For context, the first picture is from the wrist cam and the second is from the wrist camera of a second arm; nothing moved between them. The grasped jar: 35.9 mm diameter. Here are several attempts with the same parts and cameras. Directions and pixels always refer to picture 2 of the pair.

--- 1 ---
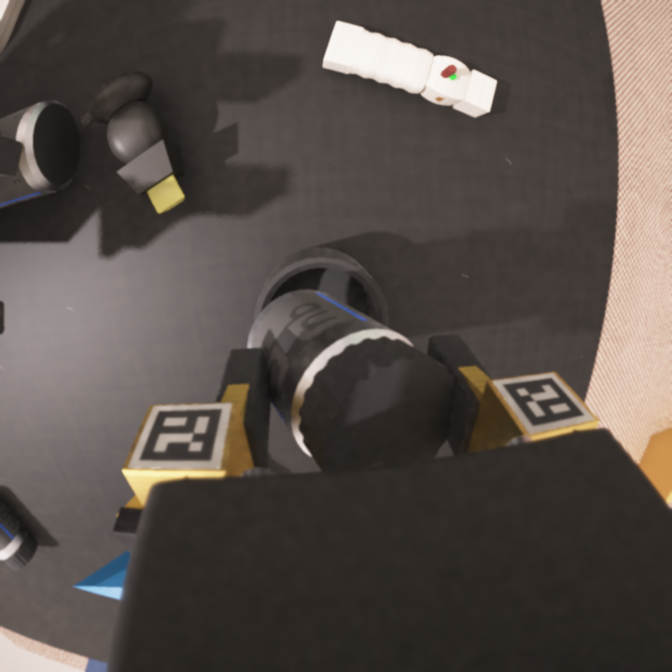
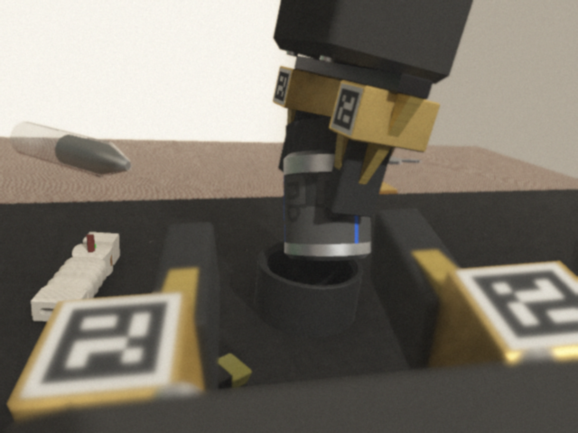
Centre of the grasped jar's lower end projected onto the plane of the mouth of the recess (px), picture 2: (325, 269)
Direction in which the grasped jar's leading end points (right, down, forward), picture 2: [0.01, 1.00, 0.01]

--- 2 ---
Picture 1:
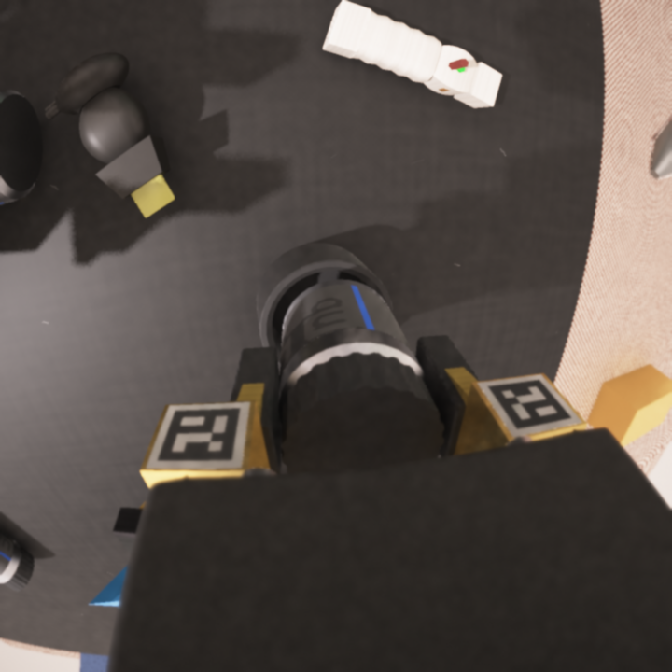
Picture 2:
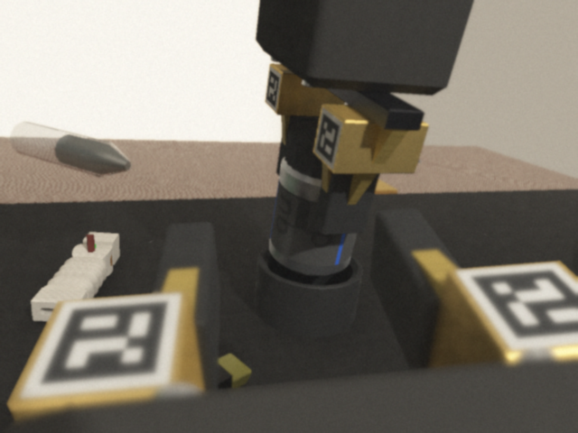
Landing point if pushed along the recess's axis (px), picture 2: (308, 259)
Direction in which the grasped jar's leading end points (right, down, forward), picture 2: [-0.15, 0.87, 0.47]

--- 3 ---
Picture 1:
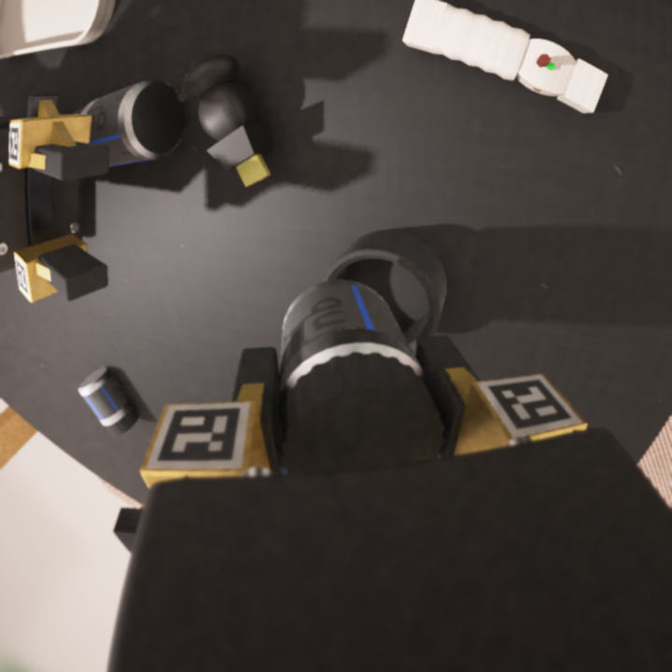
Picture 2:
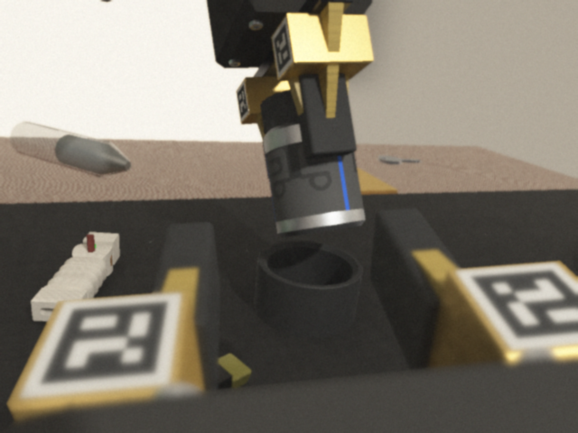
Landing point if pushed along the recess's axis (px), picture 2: (316, 270)
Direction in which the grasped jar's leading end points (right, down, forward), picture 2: [0.15, 0.99, -0.04]
